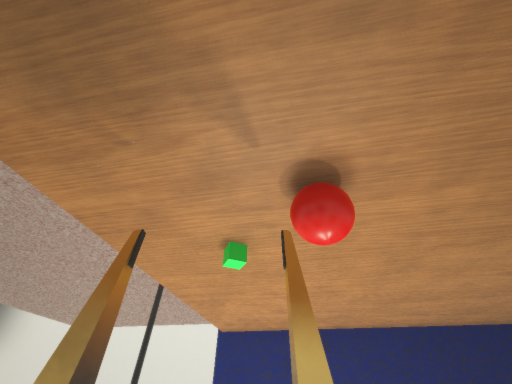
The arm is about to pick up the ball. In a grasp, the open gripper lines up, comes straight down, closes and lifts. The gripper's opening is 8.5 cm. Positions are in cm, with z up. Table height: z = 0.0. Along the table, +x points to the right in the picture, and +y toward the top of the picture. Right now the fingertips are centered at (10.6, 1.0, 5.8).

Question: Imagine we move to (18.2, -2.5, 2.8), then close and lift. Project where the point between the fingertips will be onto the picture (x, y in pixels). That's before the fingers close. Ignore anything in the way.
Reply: (316, 223)

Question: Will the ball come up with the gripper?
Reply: Yes

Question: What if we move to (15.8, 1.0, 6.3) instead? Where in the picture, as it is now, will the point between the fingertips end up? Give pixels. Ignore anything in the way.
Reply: (297, 237)
